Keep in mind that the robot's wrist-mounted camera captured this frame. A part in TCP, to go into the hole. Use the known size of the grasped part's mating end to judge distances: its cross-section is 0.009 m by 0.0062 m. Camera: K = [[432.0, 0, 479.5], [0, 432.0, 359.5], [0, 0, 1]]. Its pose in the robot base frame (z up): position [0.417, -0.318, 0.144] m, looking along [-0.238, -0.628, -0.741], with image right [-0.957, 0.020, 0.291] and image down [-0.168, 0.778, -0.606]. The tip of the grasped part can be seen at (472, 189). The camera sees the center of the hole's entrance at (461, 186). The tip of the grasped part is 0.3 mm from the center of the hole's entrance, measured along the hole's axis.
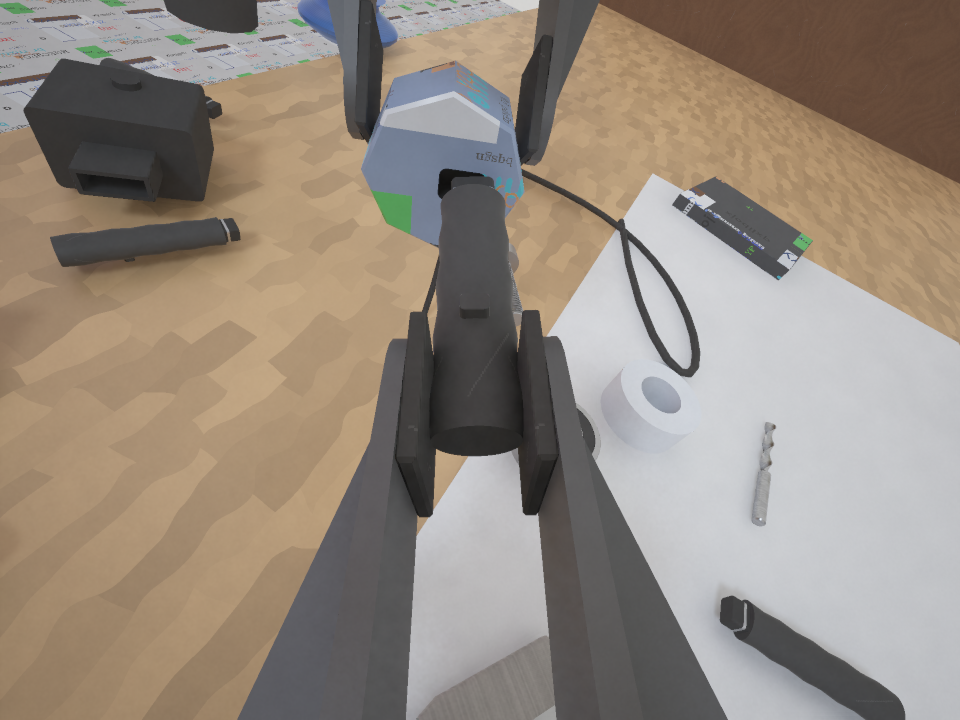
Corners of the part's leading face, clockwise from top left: (452, 176), (492, 176), (492, 201), (453, 201)
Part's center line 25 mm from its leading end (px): (474, 268)
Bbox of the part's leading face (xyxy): [452, 176, 492, 201]
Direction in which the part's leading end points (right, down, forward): [-0.02, -0.81, 0.59]
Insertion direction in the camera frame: [-0.02, -0.78, 0.62]
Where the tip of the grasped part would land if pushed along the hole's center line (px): (472, 188)
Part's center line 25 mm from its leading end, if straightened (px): (473, 264)
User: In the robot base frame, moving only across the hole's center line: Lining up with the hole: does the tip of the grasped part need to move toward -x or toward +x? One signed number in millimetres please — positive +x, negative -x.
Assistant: 2.5
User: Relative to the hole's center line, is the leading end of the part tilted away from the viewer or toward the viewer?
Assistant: Toward
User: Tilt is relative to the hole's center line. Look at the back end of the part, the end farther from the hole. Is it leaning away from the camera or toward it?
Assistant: Away
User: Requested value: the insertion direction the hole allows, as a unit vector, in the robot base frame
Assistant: [0.00, -1.00, 0.01]
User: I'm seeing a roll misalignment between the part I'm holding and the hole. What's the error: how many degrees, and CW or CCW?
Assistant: 9° CCW
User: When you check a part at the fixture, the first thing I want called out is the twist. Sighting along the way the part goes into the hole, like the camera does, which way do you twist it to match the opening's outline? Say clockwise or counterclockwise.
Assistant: clockwise
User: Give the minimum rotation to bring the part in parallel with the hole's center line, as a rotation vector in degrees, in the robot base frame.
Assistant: [2, 0, -1]
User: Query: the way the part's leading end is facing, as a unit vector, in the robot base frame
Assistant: [0.01, -1.00, 0.04]
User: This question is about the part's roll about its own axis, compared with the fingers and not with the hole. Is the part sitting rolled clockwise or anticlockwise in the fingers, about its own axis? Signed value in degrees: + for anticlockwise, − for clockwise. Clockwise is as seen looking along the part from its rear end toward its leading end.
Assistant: 0
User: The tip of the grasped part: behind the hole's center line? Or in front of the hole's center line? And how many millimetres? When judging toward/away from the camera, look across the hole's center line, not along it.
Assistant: 0.4 mm behind
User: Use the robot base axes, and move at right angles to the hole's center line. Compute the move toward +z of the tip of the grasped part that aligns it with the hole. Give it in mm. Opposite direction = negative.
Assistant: -0.3
